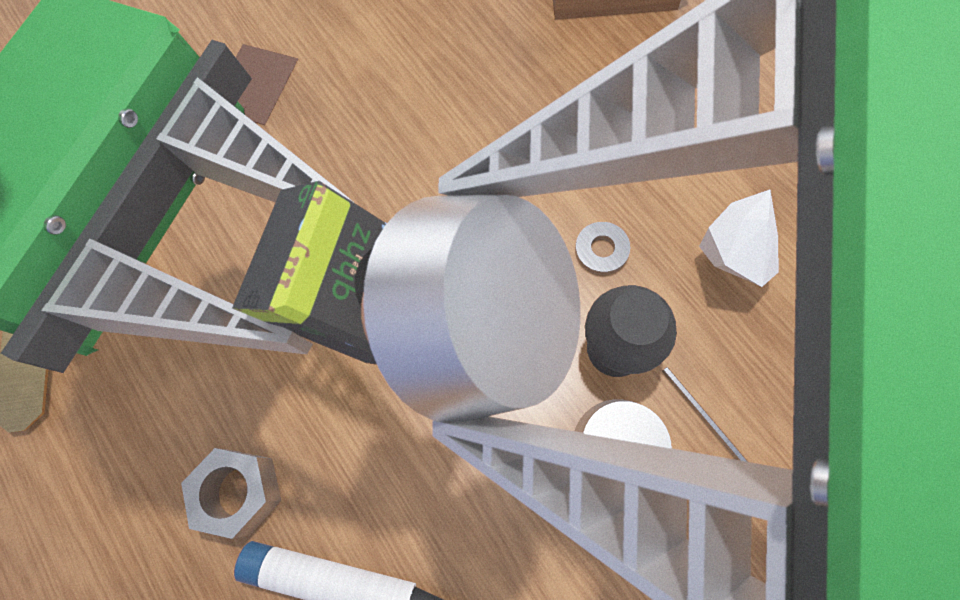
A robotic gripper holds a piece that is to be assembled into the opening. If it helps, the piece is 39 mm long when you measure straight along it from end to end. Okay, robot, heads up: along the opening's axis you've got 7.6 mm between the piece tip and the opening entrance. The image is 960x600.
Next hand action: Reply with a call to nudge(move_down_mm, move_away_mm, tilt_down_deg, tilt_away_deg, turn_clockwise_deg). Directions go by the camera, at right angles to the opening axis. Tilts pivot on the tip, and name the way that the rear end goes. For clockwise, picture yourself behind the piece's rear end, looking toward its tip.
nudge(-7.5, 5.3, 6, 0, 0)

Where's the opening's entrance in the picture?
(387, 284)

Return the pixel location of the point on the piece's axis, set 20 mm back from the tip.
(450, 308)

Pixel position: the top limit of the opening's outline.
(388, 244)

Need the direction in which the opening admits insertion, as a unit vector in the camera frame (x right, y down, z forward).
[-0.73, -0.01, 0.68]

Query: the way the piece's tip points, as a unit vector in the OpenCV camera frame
[-0.73, 0.09, 0.68]

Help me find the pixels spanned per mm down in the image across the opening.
4.1

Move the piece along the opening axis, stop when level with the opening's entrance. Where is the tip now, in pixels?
(369, 314)

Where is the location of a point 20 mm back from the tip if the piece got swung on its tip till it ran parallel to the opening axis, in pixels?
(449, 318)

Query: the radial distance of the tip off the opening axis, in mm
9
